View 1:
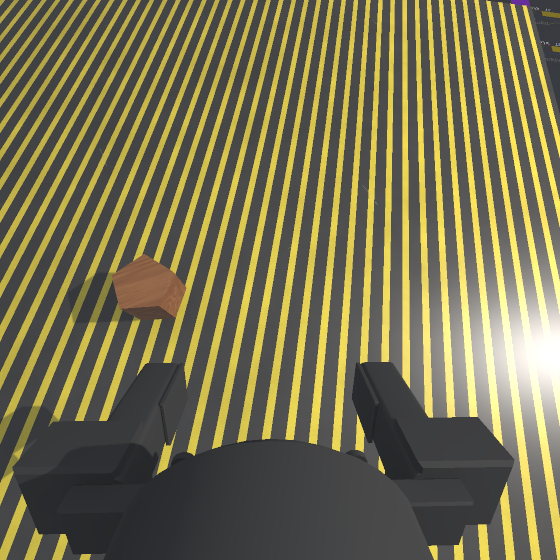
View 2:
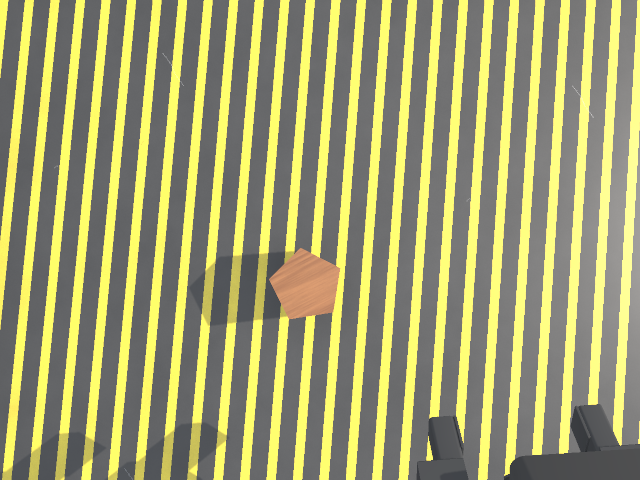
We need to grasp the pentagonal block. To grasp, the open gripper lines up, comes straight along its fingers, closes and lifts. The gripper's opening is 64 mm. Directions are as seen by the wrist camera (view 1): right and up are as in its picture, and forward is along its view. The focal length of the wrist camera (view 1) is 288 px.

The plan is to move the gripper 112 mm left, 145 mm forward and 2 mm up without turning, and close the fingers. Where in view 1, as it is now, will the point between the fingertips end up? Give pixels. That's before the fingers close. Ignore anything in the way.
(149, 321)

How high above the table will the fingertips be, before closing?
20 mm

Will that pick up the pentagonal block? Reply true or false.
false

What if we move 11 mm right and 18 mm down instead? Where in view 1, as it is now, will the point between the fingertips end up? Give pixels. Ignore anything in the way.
(300, 428)

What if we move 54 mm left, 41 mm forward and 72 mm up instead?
(171, 216)
